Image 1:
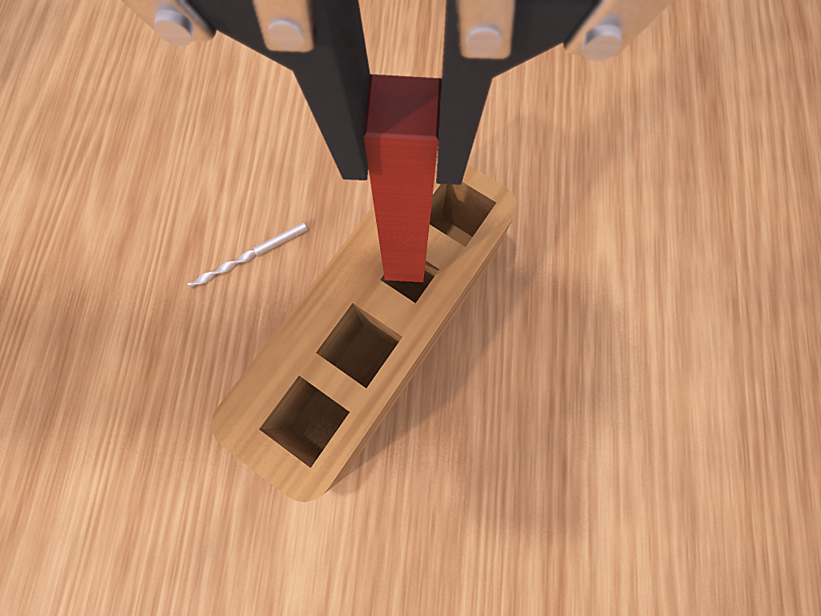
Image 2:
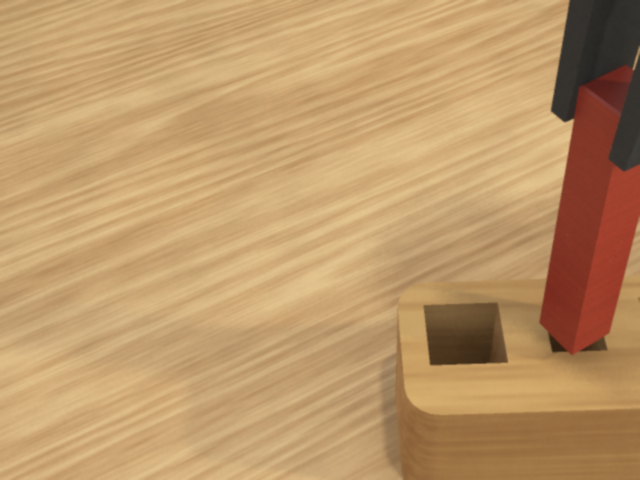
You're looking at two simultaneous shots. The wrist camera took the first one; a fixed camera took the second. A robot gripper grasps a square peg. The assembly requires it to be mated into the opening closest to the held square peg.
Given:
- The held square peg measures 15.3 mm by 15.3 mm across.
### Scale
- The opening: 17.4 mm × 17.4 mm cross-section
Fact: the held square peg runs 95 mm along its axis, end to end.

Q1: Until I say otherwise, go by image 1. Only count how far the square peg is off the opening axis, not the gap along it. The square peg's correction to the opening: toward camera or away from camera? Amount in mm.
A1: Toward camera, 3 mm.
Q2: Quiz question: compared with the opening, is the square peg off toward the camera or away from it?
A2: Away from it
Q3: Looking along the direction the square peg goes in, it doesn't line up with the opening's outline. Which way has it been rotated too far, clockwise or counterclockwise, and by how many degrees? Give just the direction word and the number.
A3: counterclockwise 31
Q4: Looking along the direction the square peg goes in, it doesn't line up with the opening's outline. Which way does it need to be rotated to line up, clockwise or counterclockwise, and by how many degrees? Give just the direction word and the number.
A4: clockwise 31
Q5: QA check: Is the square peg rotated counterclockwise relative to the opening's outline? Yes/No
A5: Yes
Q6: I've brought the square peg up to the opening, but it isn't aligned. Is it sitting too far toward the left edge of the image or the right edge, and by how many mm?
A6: The left edge, 2 mm
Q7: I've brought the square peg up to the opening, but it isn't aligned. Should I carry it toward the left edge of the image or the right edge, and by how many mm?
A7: The right edge, 2 mm
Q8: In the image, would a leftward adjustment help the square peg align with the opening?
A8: No
